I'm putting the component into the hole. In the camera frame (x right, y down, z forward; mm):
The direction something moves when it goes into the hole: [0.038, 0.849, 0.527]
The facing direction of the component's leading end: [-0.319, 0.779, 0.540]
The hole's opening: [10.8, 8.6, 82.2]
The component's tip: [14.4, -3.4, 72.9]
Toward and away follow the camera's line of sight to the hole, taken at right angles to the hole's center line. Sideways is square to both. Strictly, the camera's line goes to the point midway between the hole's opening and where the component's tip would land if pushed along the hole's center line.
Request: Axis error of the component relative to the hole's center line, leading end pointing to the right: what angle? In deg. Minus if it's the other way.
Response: -21

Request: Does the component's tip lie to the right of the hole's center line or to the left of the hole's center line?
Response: Right

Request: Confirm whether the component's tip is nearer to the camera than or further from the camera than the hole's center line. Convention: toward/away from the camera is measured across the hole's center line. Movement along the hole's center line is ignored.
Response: Nearer
